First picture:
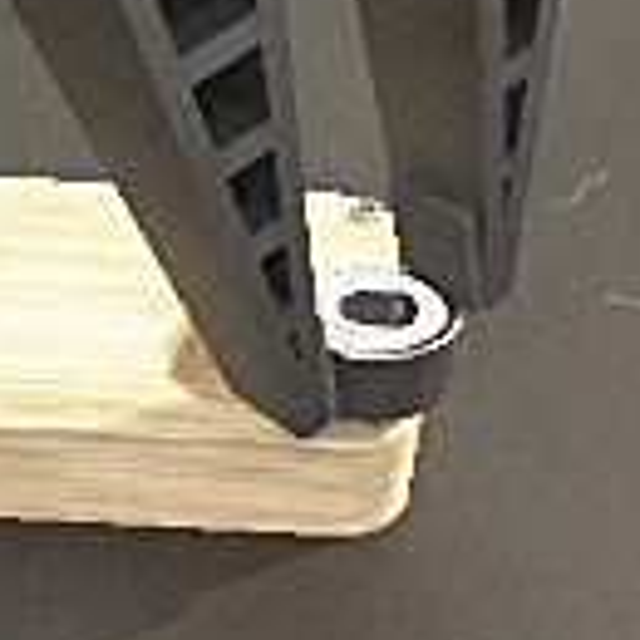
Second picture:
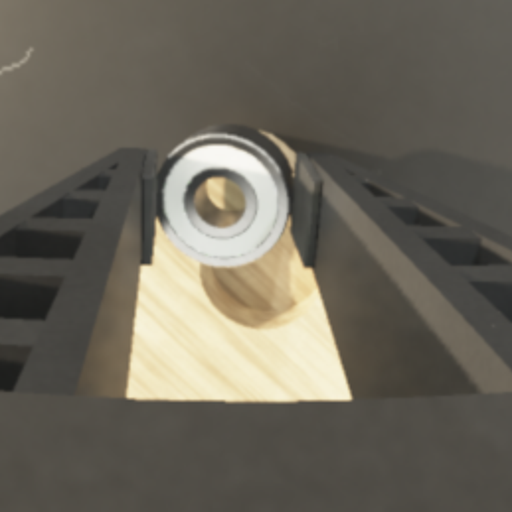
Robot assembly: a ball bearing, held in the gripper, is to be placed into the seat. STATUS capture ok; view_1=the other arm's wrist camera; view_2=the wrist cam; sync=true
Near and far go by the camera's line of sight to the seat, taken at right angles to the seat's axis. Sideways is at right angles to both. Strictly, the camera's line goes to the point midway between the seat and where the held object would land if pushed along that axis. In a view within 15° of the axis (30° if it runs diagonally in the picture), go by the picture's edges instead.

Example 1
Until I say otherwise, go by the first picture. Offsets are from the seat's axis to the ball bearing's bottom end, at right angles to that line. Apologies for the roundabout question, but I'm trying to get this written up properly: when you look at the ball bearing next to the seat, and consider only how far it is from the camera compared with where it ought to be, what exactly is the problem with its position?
It's too close to the camera

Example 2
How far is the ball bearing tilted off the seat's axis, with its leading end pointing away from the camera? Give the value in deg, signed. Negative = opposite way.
-3

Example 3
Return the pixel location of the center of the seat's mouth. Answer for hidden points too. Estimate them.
(245, 356)

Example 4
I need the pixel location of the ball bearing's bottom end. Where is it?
(364, 372)

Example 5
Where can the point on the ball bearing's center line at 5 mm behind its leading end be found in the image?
(367, 338)

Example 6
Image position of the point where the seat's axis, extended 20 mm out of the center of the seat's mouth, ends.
(259, 223)

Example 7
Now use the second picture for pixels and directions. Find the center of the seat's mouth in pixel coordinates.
(260, 272)

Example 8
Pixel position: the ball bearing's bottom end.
(230, 187)

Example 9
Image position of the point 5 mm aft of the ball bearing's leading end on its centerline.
(225, 195)

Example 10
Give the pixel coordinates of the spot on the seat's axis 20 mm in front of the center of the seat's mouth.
(241, 312)

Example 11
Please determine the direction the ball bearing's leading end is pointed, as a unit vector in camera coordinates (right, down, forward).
[0.25, -0.27, 0.93]

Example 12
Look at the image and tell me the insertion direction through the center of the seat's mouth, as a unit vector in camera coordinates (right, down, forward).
[0.25, -0.20, 0.95]

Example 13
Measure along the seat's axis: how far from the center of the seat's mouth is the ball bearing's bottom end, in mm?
5.1 mm

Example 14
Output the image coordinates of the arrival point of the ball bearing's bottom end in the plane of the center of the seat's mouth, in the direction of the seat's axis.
(236, 181)

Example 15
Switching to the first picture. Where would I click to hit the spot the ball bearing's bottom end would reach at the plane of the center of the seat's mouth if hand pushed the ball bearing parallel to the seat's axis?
(359, 405)

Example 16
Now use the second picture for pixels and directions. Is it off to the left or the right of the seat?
left

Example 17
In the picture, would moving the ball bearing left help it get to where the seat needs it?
No
